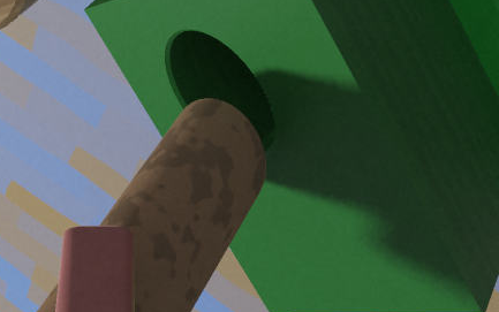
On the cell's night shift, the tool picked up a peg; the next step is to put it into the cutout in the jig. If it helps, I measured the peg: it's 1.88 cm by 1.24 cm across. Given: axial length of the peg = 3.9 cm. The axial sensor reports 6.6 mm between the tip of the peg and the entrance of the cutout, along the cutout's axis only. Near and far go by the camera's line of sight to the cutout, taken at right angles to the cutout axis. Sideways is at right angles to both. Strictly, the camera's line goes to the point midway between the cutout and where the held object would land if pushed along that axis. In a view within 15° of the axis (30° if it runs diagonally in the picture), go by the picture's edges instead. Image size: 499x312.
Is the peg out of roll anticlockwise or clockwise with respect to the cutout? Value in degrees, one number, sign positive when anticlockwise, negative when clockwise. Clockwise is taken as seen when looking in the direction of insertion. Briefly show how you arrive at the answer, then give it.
Across its tip, its midline runs from [174, 136] to [265, 175]
Matched to the cutout, that would run from [182, 161] to [258, 149]
So it's rolled about 38° clockwise
Answer: -38
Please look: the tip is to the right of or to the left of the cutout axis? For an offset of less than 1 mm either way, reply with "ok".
right
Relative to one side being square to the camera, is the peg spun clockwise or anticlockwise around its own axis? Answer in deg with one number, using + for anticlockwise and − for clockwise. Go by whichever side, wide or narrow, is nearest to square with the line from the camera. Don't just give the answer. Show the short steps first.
Across its tip, its midline runs from [174, 136] to [265, 175]
Square to the camera, that would run from [176, 127] to [261, 184]
So it's rolled about 18° anticlockwise
Answer: 18
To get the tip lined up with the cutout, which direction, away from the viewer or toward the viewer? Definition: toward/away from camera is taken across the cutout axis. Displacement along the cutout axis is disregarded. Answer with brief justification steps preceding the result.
Tip at [218, 155], cutout at [219, 96]
Gap along the axis ≈ 6.6 mm
Pushed straight in, it lands at [243, 123]
Its miss has a component of 6.8 px away from the viewer
Scale that way ≈ 5.36 px/mm
Offset = 6.8 / 5.36 = 1.3 mm
Answer: toward
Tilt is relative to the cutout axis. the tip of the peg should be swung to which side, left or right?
right
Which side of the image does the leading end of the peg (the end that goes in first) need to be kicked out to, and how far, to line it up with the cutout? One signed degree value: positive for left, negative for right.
-3°
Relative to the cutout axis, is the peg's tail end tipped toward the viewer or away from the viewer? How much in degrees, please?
2 degrees away
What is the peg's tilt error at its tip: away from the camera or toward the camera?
The tip is off by 2° toward the camera.
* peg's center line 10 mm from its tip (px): [180, 214]
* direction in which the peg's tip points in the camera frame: [0.48, -0.54, 0.69]
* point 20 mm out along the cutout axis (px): [136, 199]
